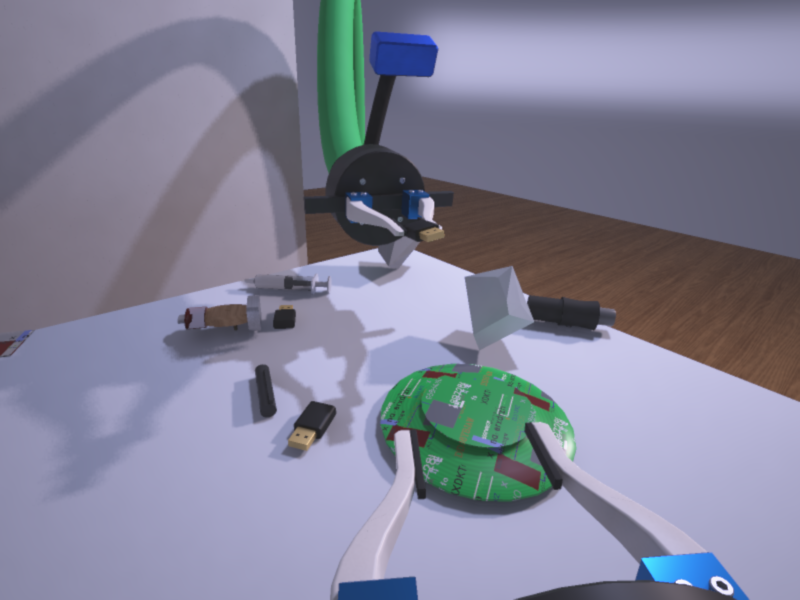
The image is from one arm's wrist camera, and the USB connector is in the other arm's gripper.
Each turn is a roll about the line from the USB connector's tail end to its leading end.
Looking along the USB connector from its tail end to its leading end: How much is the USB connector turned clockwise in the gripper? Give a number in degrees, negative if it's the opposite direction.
+12
